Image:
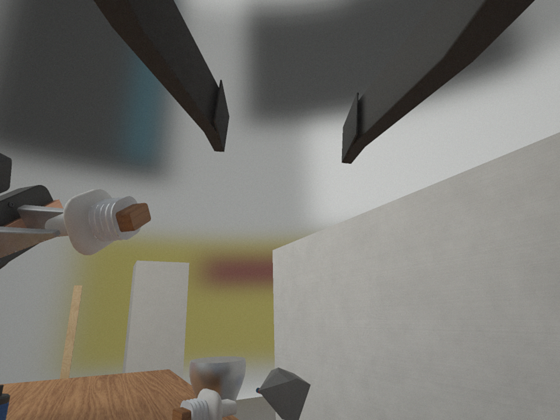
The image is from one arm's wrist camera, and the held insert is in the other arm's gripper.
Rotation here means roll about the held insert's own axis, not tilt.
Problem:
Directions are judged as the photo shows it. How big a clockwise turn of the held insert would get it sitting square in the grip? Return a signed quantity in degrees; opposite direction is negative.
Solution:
-7
